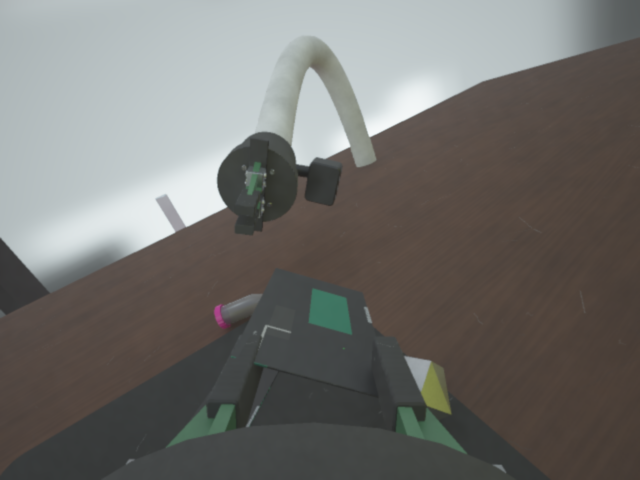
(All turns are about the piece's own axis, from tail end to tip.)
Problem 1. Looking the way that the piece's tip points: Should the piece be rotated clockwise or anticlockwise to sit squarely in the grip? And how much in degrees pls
anticlockwise, 16°
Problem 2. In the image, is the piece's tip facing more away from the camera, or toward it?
away
